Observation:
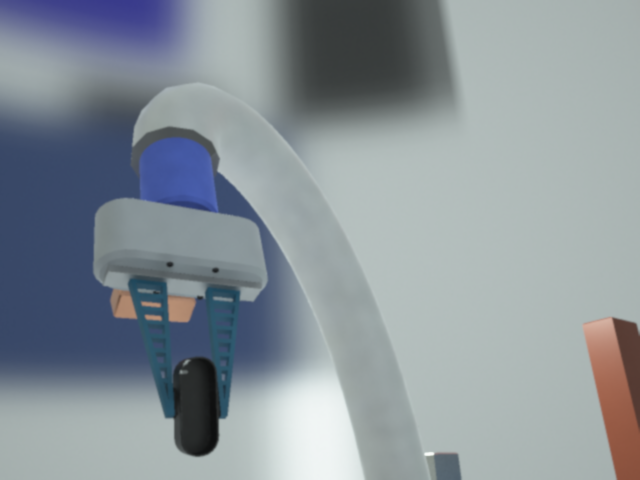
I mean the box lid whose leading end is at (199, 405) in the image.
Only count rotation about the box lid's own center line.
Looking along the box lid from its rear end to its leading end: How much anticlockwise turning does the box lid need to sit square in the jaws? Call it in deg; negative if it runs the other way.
6
